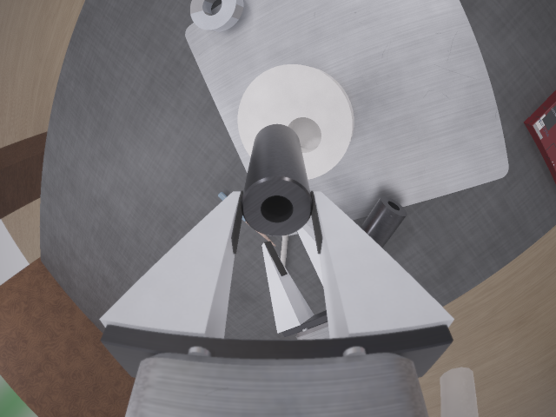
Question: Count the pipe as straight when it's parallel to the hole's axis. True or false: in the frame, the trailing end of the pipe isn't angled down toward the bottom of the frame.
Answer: False

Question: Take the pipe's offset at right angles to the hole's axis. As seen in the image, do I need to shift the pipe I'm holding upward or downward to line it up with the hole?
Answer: downward

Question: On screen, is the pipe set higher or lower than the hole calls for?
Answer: higher

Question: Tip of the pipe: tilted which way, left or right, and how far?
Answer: 19° to the left
